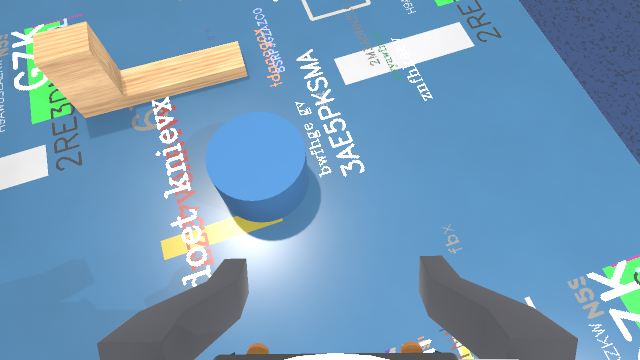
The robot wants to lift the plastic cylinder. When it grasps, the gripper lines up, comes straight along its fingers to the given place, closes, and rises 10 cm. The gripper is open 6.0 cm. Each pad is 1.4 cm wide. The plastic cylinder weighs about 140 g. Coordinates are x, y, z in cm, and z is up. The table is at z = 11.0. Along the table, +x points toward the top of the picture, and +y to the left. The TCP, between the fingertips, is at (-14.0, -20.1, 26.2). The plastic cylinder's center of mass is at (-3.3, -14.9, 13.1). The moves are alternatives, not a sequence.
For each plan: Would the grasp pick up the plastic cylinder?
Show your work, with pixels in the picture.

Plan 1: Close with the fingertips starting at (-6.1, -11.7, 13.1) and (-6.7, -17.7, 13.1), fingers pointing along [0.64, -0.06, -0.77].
Open fingertips: (212, 204) and (297, 210)
Their height above the table: 2.1 cm
Way in: clear.
The fingers overlap it by 1.3 cm from their tips.
They meet a corner or a slope.
That's too steep for friction to hold.
Answer: No.

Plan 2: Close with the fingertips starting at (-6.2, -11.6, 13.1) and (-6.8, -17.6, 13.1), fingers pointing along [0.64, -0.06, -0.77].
Open fingertips: (210, 206) and (295, 212)
Their height above the table: 2.1 cm
Way in: clear.
The fingers overlap it by 1.1 cm from their tips.
They meet a corner or a slope.
That's too steep for friction to hold.
Answer: No.
